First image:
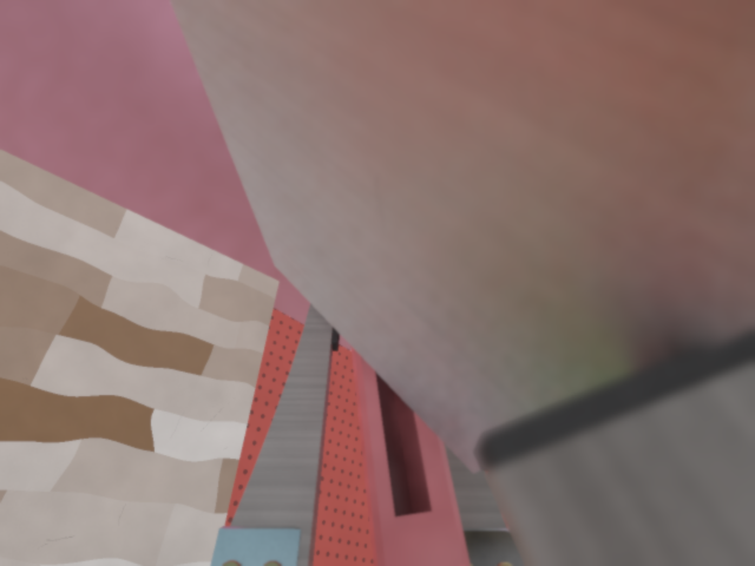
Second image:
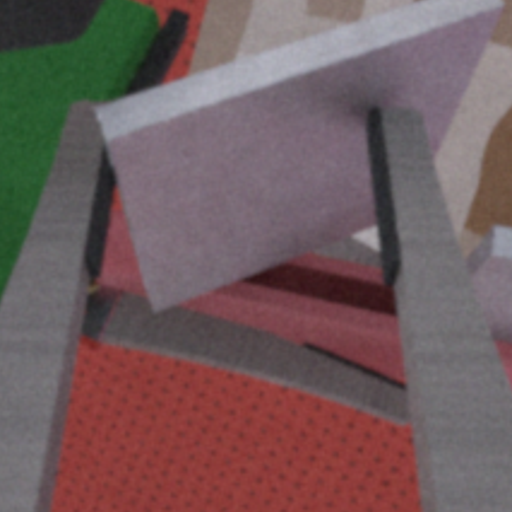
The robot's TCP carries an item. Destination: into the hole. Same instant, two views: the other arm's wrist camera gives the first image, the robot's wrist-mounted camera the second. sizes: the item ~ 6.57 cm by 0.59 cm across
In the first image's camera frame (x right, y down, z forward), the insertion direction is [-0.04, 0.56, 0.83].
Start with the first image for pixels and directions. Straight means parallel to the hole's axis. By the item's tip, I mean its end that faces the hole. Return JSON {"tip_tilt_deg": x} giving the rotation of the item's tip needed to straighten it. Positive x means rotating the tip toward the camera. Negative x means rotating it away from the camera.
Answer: {"tip_tilt_deg": 2}
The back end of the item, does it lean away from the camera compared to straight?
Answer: No
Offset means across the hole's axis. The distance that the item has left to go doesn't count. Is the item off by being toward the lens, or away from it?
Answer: Toward the lens, 1 mm.
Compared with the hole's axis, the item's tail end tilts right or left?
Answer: left
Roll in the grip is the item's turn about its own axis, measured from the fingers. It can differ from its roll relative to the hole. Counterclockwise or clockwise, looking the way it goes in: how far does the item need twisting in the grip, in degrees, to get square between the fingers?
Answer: clockwise, 24 degrees
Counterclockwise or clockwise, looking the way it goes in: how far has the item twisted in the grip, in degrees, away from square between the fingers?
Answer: counterclockwise, 24 degrees
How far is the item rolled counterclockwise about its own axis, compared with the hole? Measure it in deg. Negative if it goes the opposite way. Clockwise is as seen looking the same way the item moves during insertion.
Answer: +35
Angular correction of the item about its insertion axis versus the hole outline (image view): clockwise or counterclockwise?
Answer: clockwise
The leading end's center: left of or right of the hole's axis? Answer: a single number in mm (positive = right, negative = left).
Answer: -4
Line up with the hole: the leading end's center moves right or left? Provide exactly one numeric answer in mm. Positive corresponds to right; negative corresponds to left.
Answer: +4
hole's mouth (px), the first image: (387, 351)
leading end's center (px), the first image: (368, 345)
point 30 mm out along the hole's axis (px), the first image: (397, 279)
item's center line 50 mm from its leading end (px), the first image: (361, 175)
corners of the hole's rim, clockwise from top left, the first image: (357, 244), (382, 242), (432, 511), (394, 517)
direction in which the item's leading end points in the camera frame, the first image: [0.00, 0.54, 0.84]
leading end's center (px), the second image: (282, 250)
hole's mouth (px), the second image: (277, 274)
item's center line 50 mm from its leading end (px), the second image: (297, 141)
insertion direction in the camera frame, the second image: [-0.02, 0.47, 0.88]
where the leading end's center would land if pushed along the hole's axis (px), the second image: (280, 256)
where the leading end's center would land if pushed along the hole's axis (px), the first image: (368, 353)
